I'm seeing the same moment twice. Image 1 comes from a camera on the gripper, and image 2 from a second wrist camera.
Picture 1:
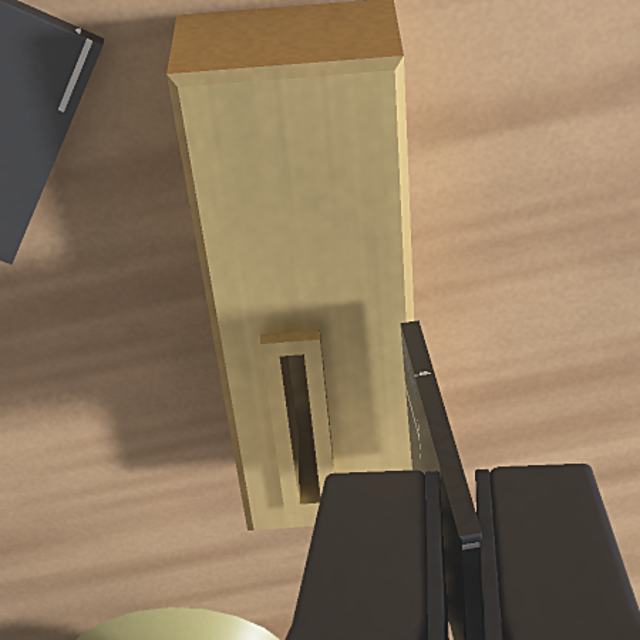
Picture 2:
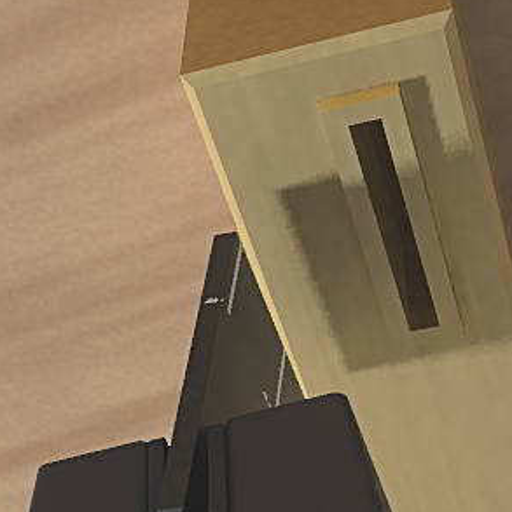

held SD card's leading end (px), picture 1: (415, 401)
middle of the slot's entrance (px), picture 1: (301, 433)
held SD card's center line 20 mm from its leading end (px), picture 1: (449, 527)
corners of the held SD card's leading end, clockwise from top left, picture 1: (399, 322), (418, 319), (429, 471), (412, 474)
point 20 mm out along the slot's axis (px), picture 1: (303, 559)
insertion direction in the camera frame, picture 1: [-0.05, -0.62, 0.78]
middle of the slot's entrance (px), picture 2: (396, 231)
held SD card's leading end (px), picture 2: (265, 327)
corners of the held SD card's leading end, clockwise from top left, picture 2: (214, 233), (236, 229), (311, 412), (291, 414)
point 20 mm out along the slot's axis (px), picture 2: (408, 387)
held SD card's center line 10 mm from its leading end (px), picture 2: (253, 404)
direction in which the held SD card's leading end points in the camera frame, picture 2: [0.19, -0.66, 0.73]
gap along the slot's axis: 0.003 m
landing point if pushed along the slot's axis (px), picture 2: (265, 308)
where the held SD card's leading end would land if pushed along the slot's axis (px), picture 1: (413, 386)
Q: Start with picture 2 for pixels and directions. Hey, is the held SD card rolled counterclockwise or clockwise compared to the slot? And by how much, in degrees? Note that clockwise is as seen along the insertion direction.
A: 1° counterclockwise
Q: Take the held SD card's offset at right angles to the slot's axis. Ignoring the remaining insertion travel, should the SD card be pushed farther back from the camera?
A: No.
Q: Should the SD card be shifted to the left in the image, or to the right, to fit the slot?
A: It should be shifted to the right.
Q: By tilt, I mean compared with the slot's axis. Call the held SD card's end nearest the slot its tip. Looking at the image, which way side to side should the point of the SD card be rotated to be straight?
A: Left
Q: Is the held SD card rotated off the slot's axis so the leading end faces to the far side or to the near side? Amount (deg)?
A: 1° to the near side
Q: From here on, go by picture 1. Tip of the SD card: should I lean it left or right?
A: Right.
